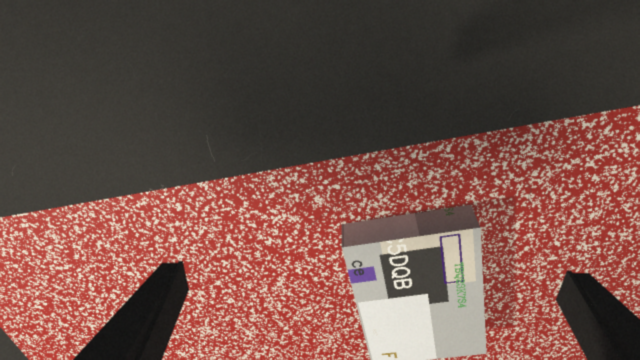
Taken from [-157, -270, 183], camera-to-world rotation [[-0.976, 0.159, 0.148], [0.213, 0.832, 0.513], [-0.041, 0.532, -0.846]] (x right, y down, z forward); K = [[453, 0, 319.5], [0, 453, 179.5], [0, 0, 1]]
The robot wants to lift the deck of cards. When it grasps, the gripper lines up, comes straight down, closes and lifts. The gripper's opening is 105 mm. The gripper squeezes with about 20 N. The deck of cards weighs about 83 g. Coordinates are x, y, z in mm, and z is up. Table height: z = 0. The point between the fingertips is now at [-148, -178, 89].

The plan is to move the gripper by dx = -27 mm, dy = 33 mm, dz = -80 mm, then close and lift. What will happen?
The fingers miss it, and close on air.

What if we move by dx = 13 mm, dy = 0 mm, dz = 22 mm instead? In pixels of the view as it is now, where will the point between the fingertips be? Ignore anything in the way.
[324, 352]

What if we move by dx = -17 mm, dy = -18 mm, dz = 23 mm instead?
[445, 289]

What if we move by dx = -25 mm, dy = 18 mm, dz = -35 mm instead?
[442, 238]
